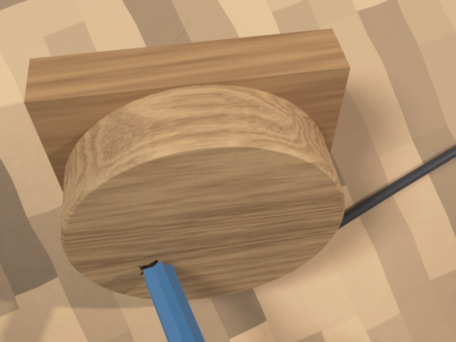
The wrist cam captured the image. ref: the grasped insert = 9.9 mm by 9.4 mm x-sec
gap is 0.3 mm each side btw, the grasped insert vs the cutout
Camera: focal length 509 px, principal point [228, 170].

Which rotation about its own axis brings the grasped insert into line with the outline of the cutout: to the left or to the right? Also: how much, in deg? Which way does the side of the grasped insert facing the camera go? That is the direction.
left, 3°

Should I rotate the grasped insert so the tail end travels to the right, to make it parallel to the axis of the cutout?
no

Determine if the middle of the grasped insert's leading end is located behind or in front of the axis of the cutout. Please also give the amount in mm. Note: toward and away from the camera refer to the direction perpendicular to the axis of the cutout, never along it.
in front, 2.2 mm

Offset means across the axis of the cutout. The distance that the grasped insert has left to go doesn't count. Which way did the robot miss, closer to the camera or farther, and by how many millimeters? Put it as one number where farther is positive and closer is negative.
-2.2 mm
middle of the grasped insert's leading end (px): [156, 269]
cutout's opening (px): [153, 269]
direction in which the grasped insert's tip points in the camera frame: [-0.41, -0.71, 0.58]
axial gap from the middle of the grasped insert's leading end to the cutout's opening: 1.4 mm
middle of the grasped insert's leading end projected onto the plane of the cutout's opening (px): [155, 265]
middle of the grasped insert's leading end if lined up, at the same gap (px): [153, 273]
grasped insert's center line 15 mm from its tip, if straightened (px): [159, 315]
